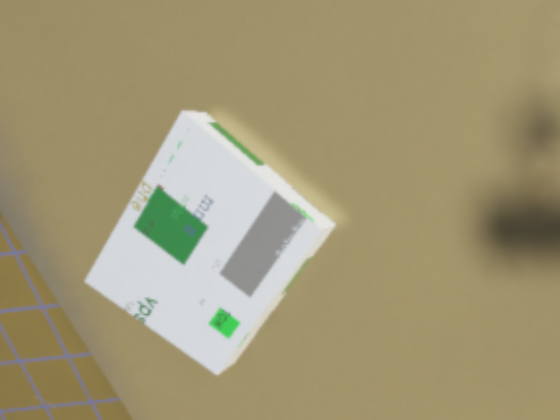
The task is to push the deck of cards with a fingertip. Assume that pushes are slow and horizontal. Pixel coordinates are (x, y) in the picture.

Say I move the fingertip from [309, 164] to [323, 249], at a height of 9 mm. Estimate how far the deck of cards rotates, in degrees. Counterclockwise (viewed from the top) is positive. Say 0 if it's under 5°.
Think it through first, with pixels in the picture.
In the picture, it goes mostly down.
The center of mass is at [211, 252].
The push's line passes right of the center of mass.
Pushing down, right of the center of mass, turns it clockwise.
Answer: -26
